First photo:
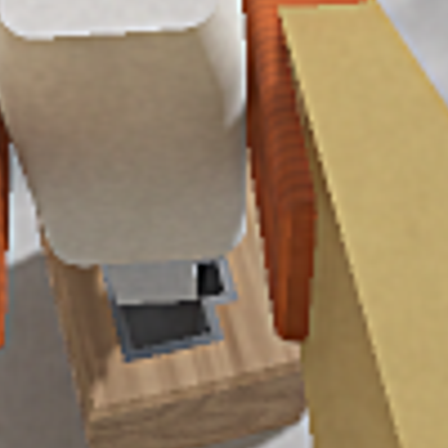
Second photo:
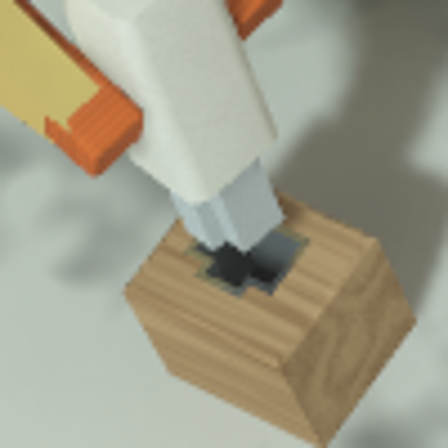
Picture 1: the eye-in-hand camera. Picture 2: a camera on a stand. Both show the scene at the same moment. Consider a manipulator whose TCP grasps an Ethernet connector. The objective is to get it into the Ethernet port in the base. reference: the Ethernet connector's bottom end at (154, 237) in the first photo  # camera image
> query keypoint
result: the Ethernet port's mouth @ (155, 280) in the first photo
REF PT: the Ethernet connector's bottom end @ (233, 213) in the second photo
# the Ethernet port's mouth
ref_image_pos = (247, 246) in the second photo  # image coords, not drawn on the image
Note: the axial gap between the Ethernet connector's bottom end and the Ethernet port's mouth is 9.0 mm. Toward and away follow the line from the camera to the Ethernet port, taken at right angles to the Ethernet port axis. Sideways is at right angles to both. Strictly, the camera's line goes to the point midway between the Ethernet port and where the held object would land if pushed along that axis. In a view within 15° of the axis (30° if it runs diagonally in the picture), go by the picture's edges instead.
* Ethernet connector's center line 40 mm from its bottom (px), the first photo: (119, 27)
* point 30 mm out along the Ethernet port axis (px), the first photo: (159, 144)
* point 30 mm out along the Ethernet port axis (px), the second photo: (182, 124)
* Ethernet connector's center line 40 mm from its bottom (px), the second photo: (152, 25)
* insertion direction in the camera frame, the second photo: [0.07, 0.55, 0.84]
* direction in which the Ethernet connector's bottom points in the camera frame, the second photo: [0.05, 0.60, 0.80]
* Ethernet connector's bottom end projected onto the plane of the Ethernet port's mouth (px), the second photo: (252, 248)
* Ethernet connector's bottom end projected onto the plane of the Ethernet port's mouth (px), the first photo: (153, 272)

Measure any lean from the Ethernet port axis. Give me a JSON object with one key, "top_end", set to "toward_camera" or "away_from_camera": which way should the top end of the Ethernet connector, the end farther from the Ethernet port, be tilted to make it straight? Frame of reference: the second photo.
{"top_end": "toward_camera"}

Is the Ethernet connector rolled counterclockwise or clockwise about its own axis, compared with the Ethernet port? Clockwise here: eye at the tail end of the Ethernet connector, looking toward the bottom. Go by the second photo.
clockwise

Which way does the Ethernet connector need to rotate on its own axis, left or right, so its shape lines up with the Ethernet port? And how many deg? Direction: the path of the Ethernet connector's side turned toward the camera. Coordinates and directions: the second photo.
right, 11°

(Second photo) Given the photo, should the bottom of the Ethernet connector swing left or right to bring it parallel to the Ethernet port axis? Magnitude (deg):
right, 3°

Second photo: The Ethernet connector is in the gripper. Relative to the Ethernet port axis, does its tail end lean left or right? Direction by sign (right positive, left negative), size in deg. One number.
3

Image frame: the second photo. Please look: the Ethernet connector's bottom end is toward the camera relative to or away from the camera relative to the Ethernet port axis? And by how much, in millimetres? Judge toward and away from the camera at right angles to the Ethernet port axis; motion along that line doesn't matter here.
toward, 0.6 mm

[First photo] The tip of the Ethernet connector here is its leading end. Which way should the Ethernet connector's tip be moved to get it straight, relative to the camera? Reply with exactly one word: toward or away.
toward
